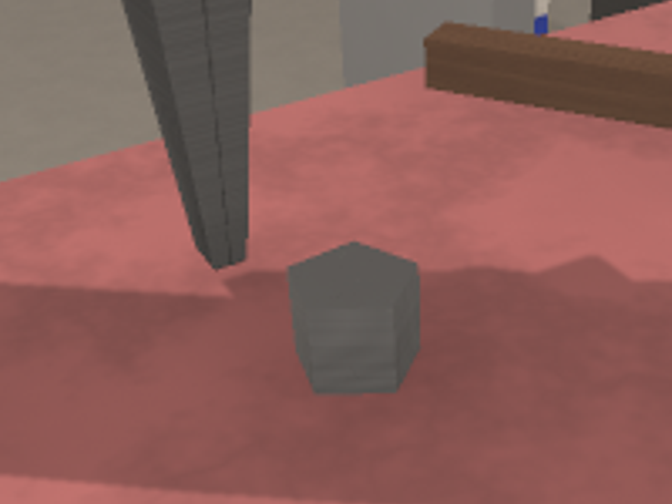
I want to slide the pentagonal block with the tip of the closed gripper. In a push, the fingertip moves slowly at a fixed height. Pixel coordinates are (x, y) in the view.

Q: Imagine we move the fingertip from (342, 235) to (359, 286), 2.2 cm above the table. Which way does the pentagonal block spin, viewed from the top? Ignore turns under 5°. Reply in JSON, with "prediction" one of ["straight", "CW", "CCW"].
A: {"prediction": "CW"}
